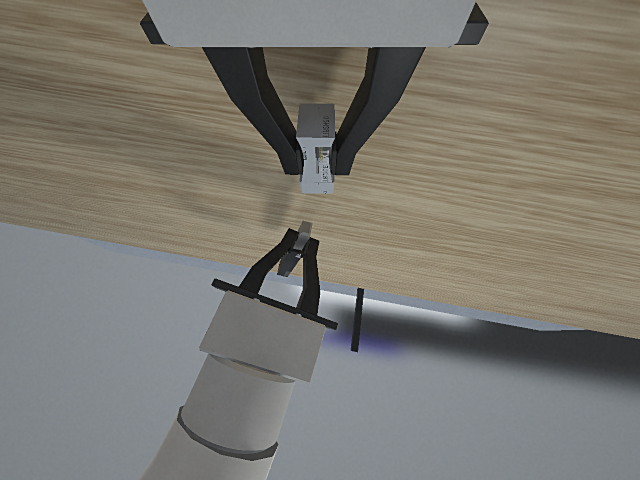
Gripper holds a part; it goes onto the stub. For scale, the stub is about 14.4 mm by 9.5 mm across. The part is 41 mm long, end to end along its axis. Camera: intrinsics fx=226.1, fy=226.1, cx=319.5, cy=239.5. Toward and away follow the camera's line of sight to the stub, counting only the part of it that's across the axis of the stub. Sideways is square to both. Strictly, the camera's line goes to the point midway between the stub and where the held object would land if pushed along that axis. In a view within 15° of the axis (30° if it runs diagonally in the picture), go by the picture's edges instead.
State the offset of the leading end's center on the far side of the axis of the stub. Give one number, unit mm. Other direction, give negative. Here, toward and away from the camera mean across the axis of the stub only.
1.2
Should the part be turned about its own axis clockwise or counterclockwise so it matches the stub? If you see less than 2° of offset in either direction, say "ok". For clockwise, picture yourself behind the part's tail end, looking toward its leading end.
clockwise
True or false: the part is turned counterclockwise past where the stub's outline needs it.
True
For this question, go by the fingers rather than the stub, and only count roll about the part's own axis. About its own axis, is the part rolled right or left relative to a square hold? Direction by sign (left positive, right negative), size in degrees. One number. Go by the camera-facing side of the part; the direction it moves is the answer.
0.0
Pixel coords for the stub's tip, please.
[306, 227]
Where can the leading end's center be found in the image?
[317, 177]
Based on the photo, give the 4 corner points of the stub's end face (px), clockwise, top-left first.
[304, 221], [310, 223], [308, 233], [303, 231]
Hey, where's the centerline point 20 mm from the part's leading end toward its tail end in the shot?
[317, 154]
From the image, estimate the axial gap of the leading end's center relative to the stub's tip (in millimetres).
63.6
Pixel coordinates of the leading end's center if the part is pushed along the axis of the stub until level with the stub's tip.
[298, 221]
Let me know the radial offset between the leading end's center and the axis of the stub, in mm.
9.6
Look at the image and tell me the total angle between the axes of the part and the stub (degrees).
17.6
